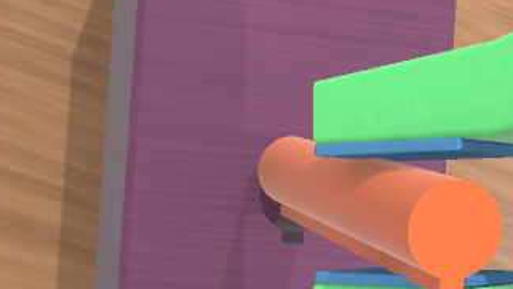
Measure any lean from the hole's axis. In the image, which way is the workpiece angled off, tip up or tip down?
Tip up
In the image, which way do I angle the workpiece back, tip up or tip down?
Tip down
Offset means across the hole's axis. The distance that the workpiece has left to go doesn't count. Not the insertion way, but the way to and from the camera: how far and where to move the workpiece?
1.1 mm farther from the camera
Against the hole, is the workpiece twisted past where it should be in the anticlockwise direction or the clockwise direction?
anticlockwise
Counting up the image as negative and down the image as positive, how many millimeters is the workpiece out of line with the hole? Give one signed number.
-3.1 mm
